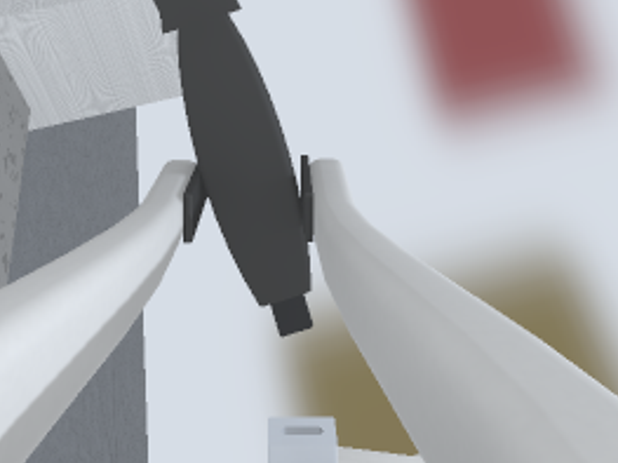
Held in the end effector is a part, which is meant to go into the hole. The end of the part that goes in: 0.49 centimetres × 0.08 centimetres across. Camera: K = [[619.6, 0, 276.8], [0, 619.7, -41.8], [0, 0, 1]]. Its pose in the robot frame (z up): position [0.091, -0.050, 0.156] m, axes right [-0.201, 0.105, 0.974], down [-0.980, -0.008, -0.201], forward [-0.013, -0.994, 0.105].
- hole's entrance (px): (301, 430)
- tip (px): (296, 331)
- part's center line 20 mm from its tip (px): (253, 189)
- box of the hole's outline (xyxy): [281, 426, 322, 435]
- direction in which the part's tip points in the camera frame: [0.30, 0.95, -0.07]

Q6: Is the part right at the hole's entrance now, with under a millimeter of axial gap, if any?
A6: no
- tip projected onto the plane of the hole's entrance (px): (297, 422)
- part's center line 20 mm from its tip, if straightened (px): (295, 185)

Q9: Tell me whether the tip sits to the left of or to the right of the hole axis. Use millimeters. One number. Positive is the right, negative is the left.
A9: -0.6

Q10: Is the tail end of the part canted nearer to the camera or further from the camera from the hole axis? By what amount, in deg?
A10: further, 3 deg

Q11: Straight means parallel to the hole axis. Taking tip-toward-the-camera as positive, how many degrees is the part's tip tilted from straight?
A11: 3 degrees

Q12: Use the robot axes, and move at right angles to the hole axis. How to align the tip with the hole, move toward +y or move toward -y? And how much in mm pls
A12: +y, 1.6 mm

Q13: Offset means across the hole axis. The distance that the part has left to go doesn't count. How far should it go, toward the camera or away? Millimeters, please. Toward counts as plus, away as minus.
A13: +1.5 mm

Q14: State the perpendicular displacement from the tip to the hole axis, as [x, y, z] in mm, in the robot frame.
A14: [-0.1, 1.6, 0.4]

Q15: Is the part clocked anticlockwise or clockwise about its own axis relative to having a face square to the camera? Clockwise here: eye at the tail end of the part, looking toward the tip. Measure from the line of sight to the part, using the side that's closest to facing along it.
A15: clockwise

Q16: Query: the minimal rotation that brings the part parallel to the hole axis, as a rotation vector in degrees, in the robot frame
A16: [-1, -16, 5]

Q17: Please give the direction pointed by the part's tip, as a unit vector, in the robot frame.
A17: [-0.99, 0.09, 0.09]

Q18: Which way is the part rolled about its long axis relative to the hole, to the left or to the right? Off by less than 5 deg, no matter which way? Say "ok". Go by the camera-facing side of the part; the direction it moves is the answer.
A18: ok

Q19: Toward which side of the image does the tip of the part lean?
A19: Right

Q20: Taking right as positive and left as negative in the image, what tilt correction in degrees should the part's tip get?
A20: -17°
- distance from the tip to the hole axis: 1.6 mm
